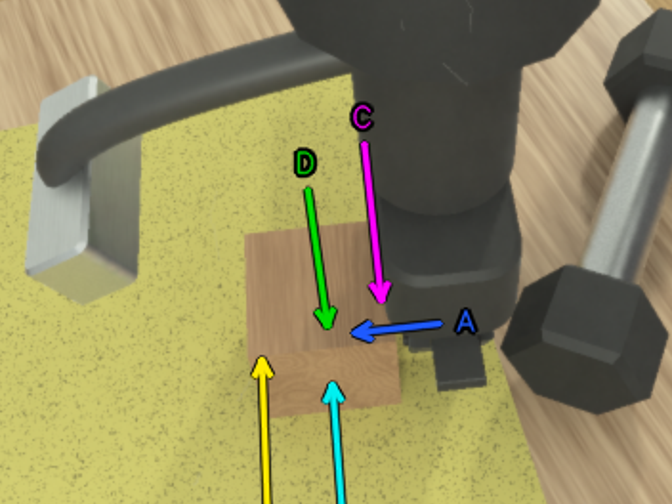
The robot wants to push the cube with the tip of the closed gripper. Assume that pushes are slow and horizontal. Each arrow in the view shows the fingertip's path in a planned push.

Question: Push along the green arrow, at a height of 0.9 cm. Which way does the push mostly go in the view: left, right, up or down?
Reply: down

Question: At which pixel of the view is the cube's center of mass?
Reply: (324, 320)

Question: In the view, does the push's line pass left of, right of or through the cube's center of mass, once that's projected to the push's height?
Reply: Through it

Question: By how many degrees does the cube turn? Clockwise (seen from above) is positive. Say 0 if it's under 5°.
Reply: 0
